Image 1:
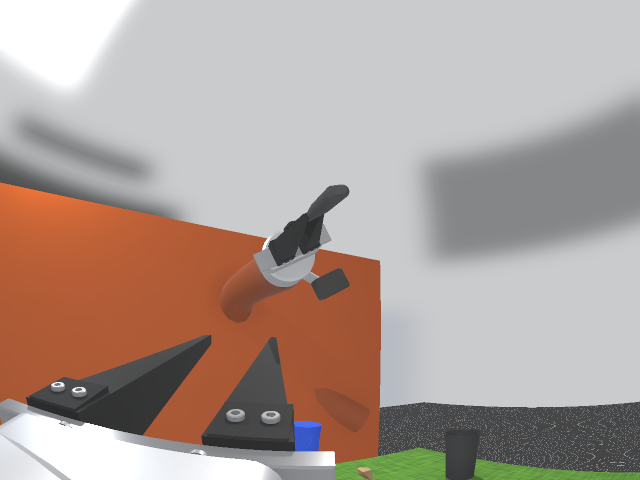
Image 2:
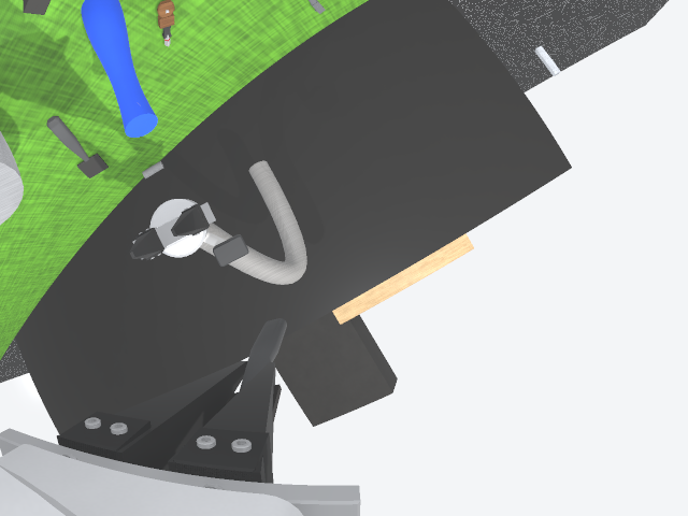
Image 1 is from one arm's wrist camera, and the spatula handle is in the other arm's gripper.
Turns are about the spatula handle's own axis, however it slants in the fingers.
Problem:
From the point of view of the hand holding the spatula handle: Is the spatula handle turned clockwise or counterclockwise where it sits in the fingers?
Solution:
Counterclockwise
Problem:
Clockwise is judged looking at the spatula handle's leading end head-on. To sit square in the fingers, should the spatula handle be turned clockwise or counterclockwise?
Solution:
Counterclockwise
